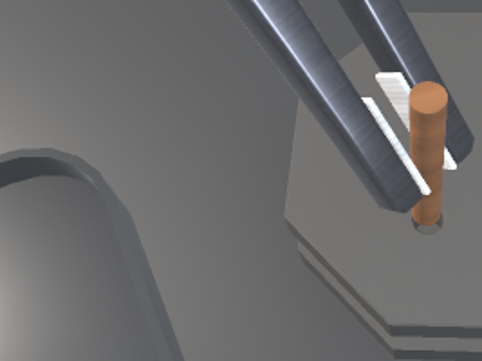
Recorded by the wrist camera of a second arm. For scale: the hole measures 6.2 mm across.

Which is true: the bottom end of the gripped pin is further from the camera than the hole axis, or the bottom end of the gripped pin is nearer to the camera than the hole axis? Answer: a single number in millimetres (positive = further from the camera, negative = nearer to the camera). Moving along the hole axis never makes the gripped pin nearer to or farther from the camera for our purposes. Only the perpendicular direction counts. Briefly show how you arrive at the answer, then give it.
Lower end at (426, 212), hole at (428, 219)
Gap along the axis ≈ 2.1 mm
Pushed straight in, it lands at (426, 217)
Its miss has a component of 1.9 px further from the camera
Scale that way ≈ 4.24 px/mm
Offset = 1.9 / 4.24 = 0.4 mm
Answer: +0.4
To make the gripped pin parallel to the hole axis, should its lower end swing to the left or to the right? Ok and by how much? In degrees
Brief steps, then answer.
Lower end at (426, 212)
30 mm back along its center line: (427, 132)
If it were straight, that would be at (425, 129)
The difference has a component of 2.2 px to the right
At about 5.95 px/mm, that's 2.2 / 5.95 = 0.4 mm
Its tail end leans asin(0.4 / 30) = 1° that way, so its lower end points to the left
Answer: right, 1°
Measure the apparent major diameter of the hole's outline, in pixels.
30 px
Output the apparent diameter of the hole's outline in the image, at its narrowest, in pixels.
26 px
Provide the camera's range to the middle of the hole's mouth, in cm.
14.5 cm
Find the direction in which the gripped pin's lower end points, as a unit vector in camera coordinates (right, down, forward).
[0.02, 0.40, 0.92]
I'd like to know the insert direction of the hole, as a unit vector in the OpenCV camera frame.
[0.03, 0.42, 0.91]
